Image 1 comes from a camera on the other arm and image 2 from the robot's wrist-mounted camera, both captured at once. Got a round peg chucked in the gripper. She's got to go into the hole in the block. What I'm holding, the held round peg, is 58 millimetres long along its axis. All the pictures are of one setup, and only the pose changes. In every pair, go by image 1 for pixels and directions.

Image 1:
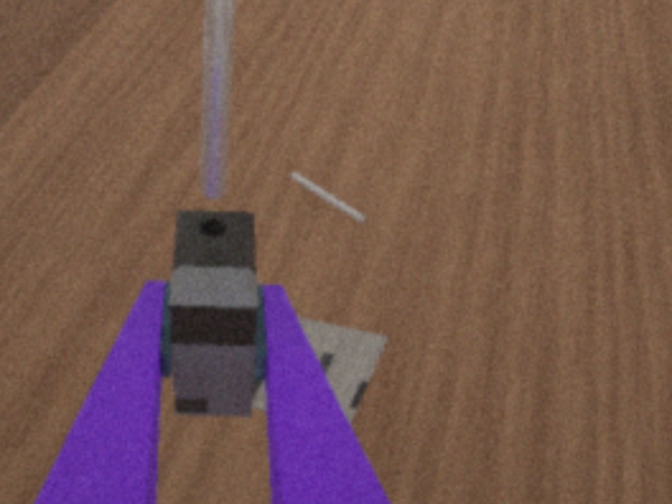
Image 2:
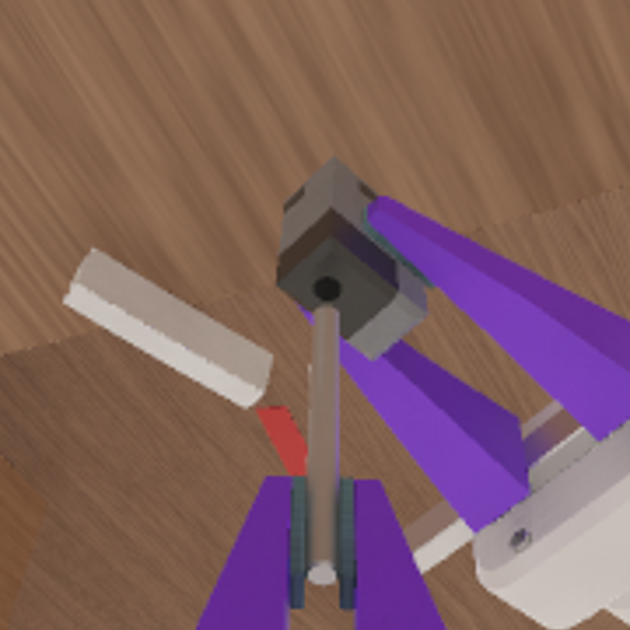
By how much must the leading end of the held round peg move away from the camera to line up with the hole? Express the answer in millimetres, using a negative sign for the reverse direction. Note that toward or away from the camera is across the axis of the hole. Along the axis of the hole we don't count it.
0.0
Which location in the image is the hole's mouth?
[212, 228]
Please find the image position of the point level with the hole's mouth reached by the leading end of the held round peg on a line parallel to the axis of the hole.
[212, 228]

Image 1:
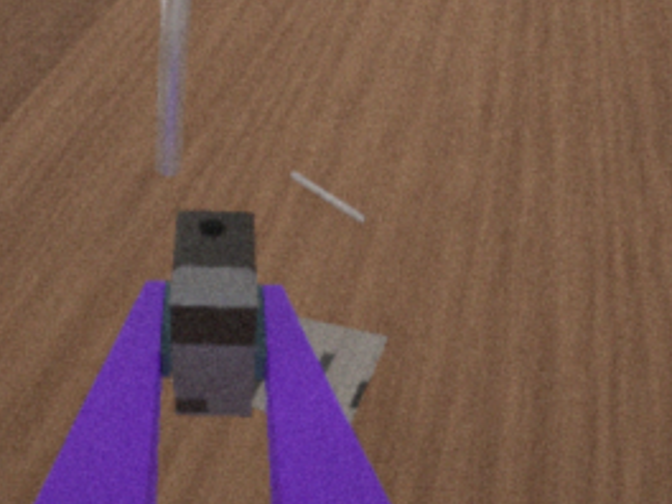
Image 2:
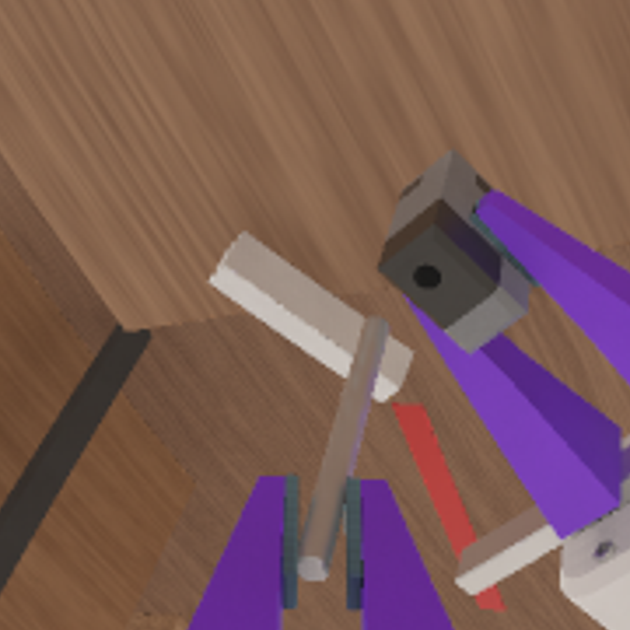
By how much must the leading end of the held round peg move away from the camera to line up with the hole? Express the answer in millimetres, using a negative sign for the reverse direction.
-2.7
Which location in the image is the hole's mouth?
[212, 228]
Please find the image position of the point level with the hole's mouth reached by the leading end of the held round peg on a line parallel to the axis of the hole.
[169, 217]

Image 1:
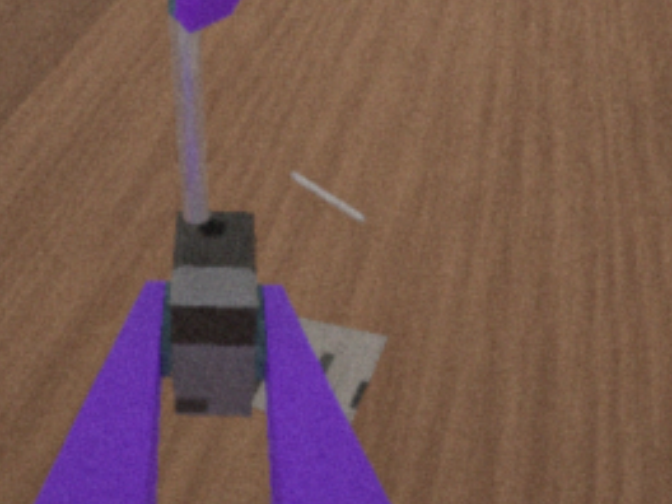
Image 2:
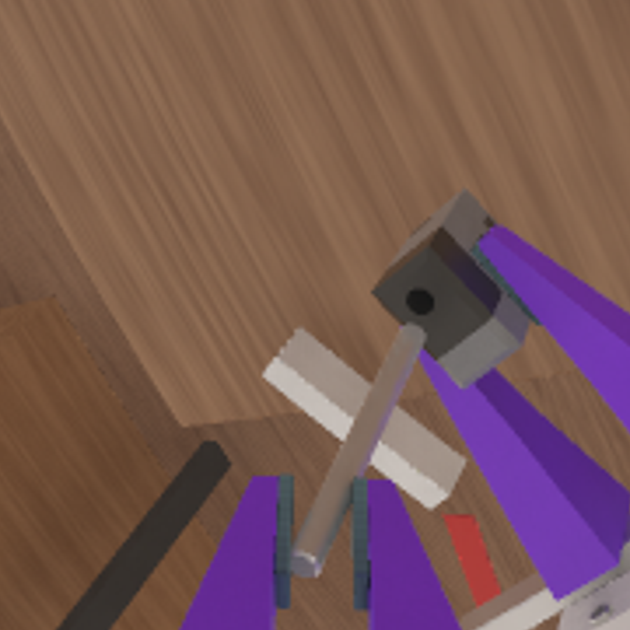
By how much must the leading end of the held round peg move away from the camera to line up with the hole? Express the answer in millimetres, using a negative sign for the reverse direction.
2.5
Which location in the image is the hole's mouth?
[212, 228]
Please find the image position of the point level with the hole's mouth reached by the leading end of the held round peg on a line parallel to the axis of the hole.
[196, 237]

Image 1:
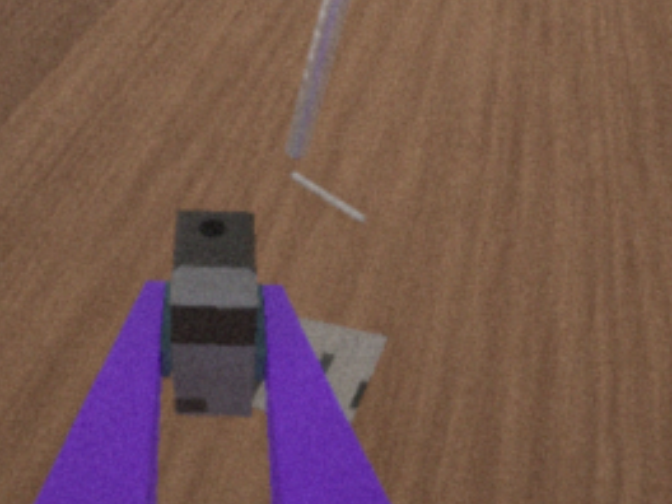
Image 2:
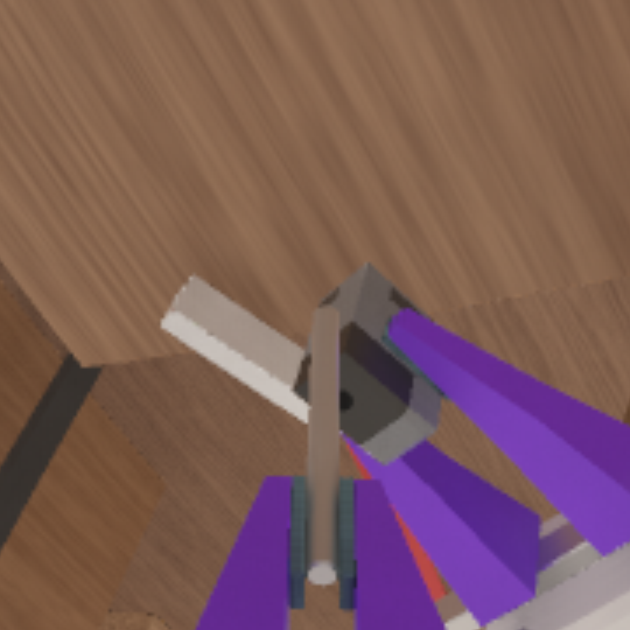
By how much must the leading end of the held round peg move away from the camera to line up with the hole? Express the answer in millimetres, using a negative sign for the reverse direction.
-16.8
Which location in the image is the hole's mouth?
[212, 228]
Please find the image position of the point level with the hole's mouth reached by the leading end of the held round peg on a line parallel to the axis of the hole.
[293, 175]

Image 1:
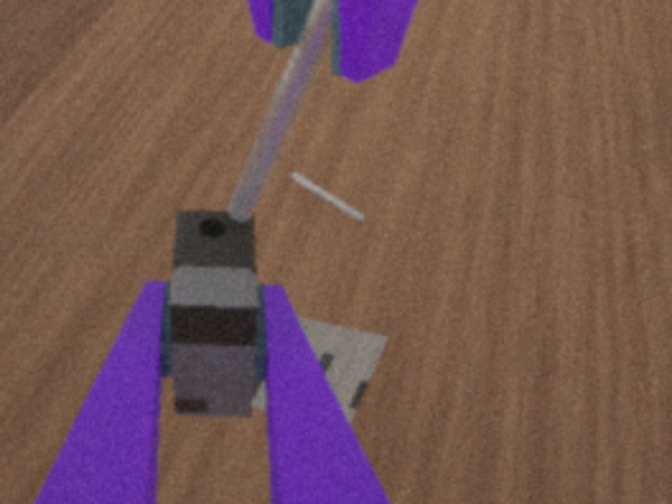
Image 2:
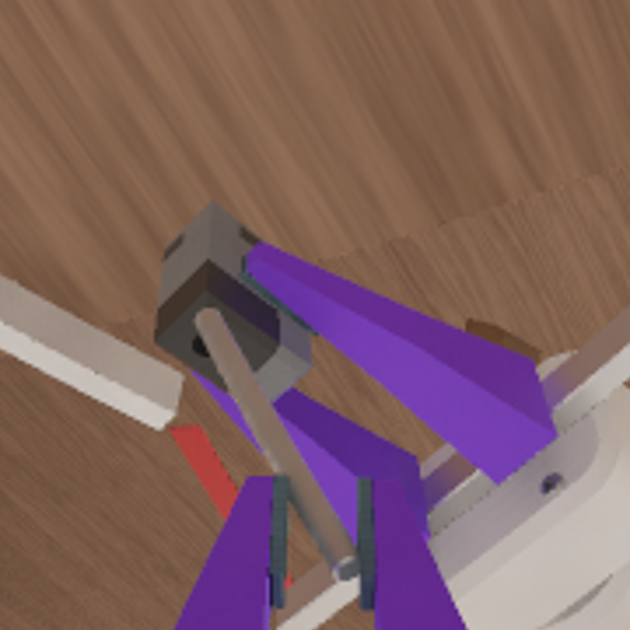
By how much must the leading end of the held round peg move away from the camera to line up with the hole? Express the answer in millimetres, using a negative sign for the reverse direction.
-3.8
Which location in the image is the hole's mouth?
[212, 228]
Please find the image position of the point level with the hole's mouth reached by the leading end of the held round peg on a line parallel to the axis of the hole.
[239, 215]

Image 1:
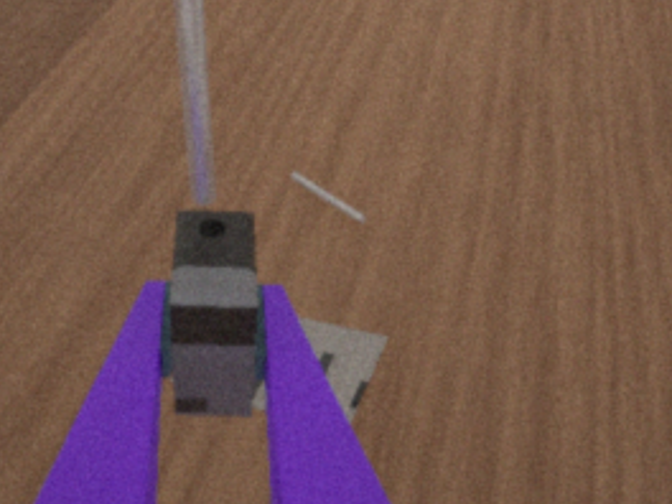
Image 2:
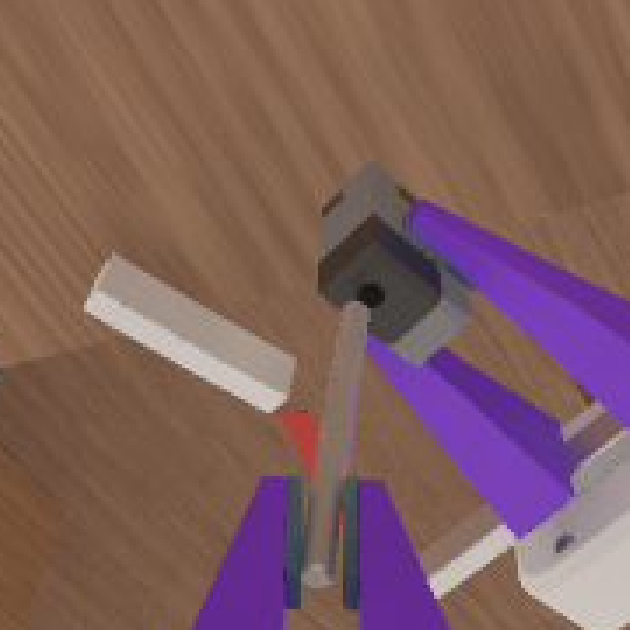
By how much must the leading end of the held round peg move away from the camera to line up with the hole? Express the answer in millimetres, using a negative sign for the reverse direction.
-2.0
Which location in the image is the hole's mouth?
[212, 228]
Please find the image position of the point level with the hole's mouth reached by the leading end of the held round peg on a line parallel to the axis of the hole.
[204, 220]
